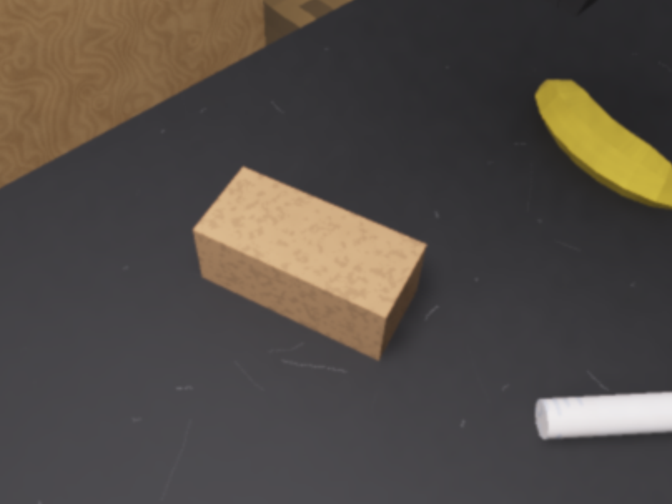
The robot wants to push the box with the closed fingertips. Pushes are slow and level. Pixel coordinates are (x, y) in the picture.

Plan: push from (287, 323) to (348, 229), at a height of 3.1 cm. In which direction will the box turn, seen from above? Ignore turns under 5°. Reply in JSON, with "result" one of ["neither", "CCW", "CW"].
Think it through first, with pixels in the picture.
In the picture, it goes mostly up.
The center of mass is at (309, 261). Projected to the push's height, it's at (309, 246).
The push's line passes right of the center of mass.
Pushing up, right of the center of mass, turns it counterclockwise.
Answer: {"result": "CCW"}
